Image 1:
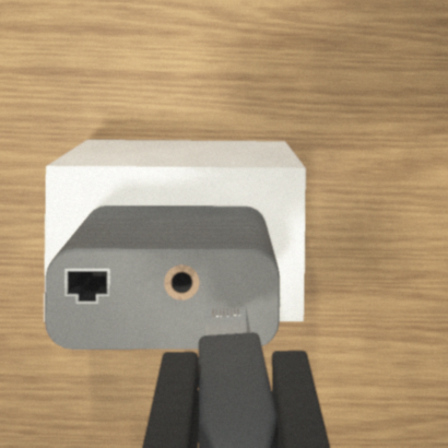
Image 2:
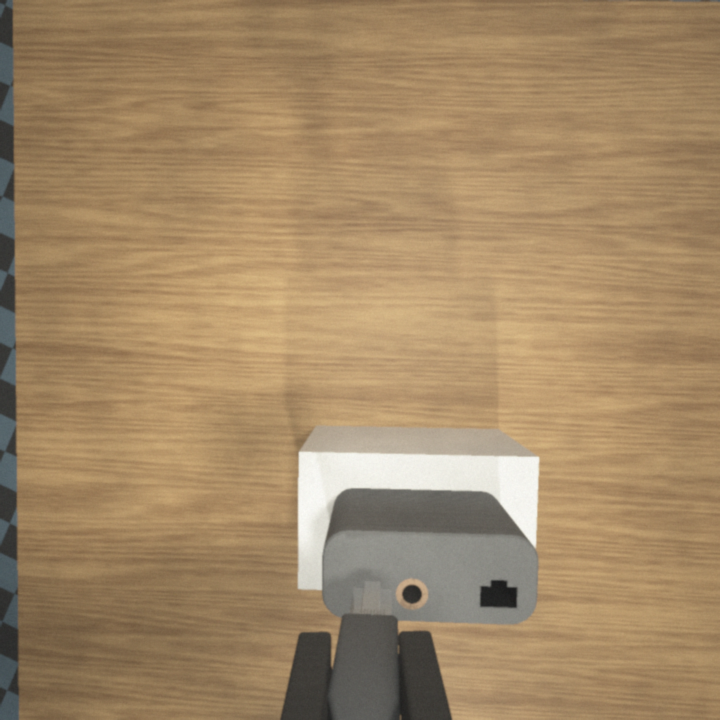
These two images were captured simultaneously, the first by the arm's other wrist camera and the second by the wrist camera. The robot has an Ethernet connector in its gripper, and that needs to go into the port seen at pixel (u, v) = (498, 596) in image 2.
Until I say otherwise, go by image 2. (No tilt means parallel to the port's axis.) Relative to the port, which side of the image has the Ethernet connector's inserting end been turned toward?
Right

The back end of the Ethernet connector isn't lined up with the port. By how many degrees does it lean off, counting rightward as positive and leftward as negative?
-3°

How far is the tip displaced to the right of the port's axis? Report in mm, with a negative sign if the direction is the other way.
-39

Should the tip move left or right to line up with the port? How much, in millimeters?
right, 39 mm

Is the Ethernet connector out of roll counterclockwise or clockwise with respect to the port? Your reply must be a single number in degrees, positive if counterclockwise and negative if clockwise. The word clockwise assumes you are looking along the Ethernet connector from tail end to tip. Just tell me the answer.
2

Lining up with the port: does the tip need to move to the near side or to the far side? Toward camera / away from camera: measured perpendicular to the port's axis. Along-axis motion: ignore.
far side

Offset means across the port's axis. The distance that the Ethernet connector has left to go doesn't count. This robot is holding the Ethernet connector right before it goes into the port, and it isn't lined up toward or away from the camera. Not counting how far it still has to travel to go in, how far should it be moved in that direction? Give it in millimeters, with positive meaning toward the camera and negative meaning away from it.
-16 mm
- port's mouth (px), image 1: x=87, y=282
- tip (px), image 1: x=225, y=319
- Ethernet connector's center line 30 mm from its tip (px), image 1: x=234, y=407
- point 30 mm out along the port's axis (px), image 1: x=47, y=351
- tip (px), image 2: x=372, y=598
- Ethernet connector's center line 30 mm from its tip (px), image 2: x=366, y=683
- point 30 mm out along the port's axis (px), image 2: x=536, y=674
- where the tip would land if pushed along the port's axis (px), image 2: x=372, y=578
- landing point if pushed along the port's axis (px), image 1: x=224, y=298

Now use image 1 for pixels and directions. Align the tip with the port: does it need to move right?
no

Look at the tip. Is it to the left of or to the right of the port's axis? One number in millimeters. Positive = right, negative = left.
41

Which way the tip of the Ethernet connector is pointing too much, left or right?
It points too much to the left.
